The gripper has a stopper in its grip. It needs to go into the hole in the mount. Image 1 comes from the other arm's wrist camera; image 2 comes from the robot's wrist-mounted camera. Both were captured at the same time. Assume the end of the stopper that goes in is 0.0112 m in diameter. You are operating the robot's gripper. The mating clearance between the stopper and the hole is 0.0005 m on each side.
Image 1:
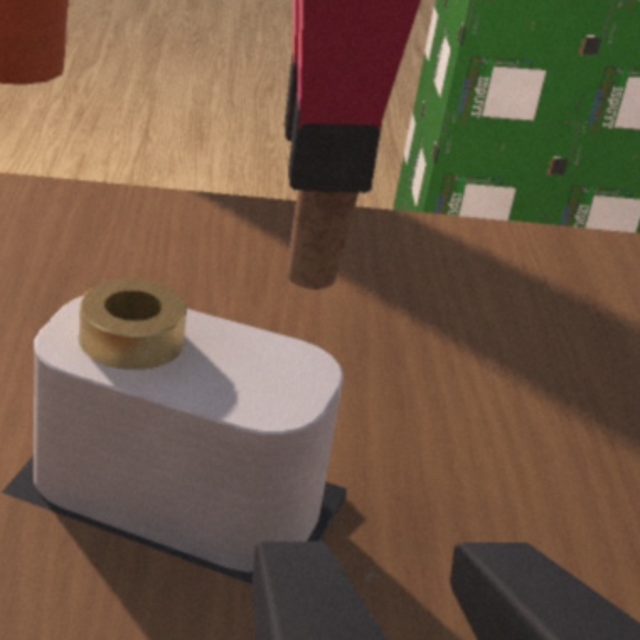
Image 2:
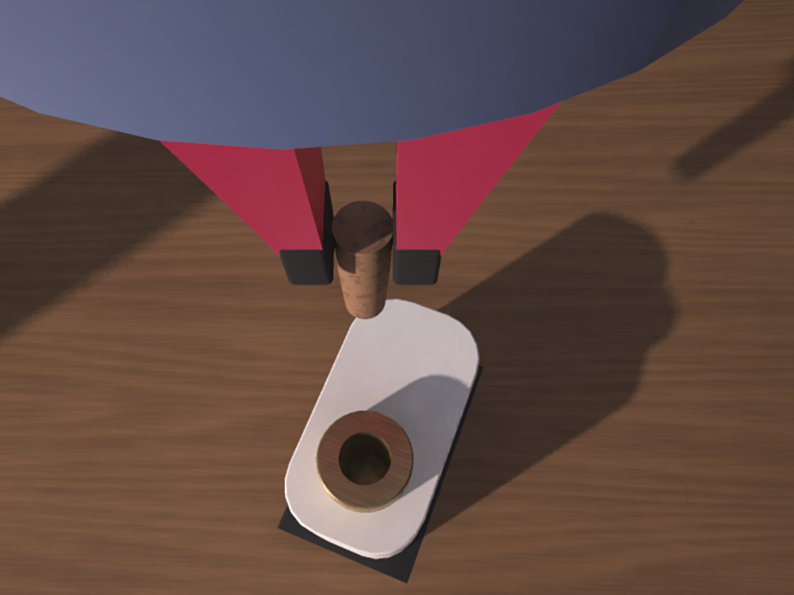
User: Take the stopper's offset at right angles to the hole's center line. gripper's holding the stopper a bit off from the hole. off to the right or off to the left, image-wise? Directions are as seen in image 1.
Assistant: to the right

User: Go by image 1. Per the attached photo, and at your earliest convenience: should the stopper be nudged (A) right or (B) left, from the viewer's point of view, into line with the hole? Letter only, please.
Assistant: B

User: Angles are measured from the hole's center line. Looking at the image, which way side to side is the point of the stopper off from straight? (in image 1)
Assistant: Left

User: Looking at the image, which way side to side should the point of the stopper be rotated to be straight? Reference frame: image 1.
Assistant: Right
